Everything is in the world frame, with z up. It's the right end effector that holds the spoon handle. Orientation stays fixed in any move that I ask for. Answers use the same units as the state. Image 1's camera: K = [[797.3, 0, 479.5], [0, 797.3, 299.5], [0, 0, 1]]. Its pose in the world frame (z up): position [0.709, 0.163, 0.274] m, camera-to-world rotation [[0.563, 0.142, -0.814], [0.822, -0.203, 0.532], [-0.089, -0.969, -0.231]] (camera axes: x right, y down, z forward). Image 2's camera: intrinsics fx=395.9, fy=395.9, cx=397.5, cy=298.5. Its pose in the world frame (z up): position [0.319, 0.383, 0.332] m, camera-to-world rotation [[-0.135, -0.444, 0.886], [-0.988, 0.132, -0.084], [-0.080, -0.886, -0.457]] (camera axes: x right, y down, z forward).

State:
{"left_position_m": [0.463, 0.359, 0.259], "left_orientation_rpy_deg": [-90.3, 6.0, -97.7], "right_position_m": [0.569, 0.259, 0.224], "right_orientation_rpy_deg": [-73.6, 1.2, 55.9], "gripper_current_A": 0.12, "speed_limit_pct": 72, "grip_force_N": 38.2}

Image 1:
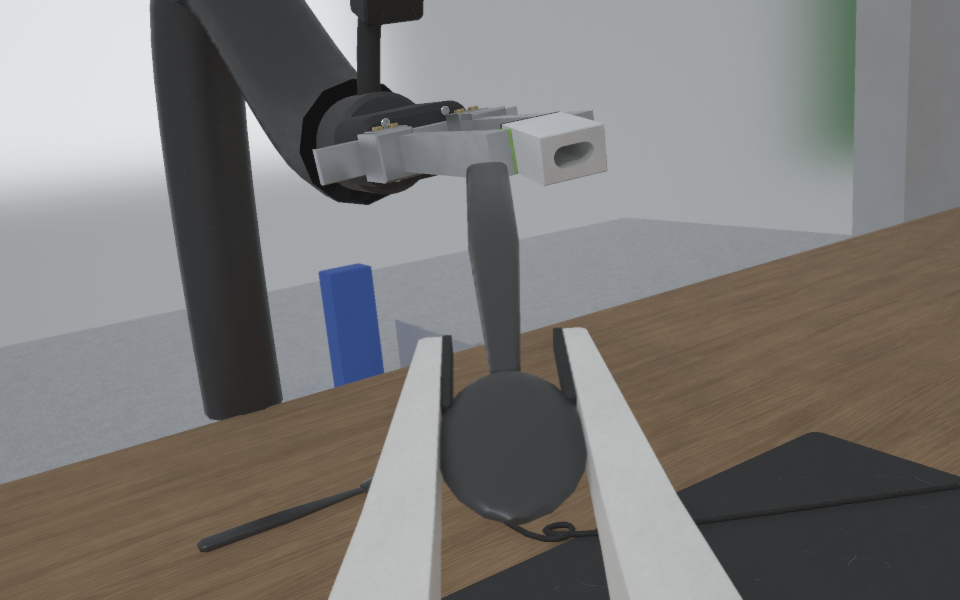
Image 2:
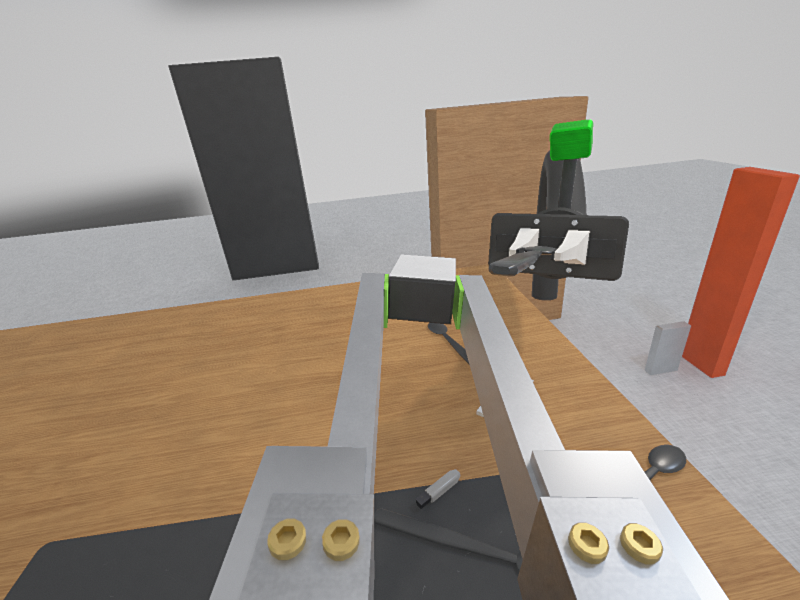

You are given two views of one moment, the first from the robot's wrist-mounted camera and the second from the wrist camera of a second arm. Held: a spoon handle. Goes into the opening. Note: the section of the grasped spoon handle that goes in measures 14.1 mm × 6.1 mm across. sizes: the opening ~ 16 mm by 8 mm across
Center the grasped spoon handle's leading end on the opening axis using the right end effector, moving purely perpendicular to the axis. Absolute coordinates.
[0.578, 0.293, 0.224]
